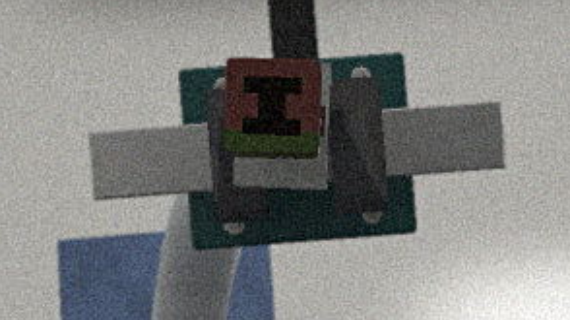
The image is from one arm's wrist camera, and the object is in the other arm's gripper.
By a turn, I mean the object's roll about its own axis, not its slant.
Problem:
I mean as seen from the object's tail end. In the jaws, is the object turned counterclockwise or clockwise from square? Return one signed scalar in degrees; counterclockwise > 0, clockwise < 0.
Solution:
6.4
